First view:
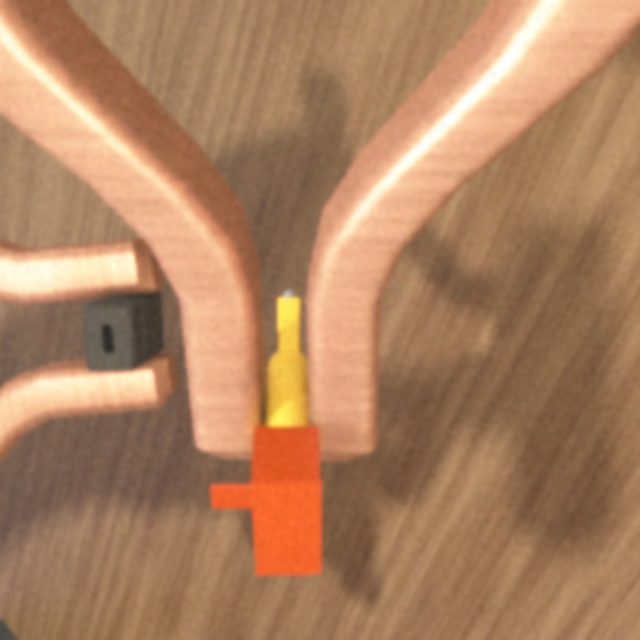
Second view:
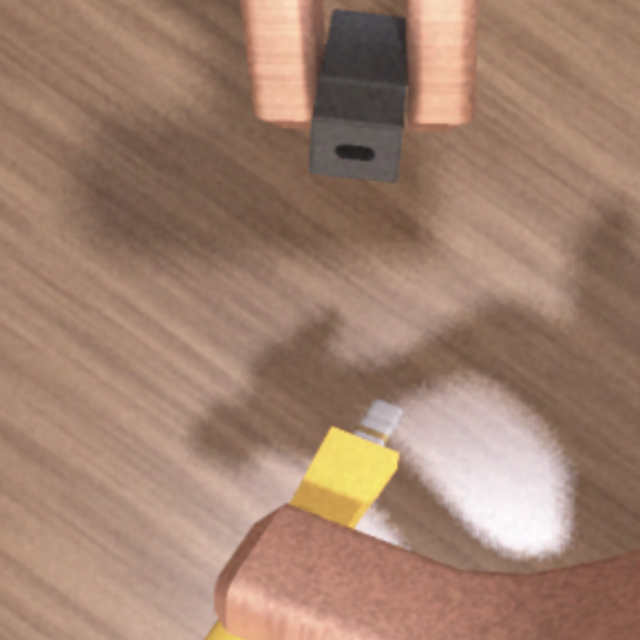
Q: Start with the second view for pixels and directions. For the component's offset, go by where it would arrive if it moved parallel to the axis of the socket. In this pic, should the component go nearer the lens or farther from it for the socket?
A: Nearer

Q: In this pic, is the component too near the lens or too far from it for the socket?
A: Too far

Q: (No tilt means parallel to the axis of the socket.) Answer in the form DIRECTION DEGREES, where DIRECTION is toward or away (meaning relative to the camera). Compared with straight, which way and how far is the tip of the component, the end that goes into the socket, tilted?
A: toward 4

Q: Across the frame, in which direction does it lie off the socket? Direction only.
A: right

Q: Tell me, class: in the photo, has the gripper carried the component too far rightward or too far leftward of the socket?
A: It has carried it too far rightward.

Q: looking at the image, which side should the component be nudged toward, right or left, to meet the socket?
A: left

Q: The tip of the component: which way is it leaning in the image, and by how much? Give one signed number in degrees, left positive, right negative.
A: -21°

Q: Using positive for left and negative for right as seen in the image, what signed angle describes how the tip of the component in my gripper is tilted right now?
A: -21°

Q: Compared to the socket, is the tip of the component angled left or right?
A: Right.
